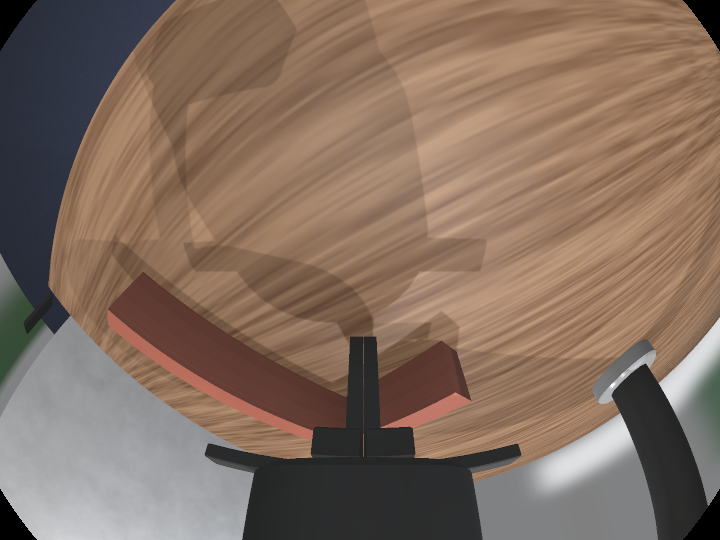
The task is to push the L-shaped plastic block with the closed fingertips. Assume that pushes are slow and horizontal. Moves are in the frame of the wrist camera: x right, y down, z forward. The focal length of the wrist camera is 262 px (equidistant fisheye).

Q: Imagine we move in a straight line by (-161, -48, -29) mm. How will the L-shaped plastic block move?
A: It slides along with almost no turn.

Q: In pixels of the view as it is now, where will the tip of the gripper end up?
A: (89, 253)

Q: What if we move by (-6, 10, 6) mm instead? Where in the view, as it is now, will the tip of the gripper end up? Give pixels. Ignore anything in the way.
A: (351, 363)

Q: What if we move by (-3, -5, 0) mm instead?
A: (357, 338)

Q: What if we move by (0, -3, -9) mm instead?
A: (363, 347)
